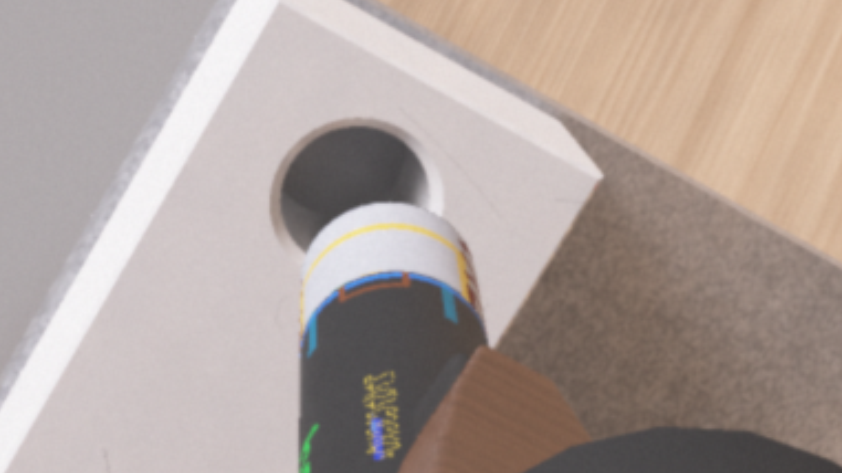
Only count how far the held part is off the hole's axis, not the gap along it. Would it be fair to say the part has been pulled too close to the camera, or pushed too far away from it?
pulled
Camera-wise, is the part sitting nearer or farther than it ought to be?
nearer
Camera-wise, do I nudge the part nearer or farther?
farther
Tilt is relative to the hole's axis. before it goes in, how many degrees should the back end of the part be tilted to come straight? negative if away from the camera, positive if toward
+5°
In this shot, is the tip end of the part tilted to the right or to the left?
It's tilted to the right.
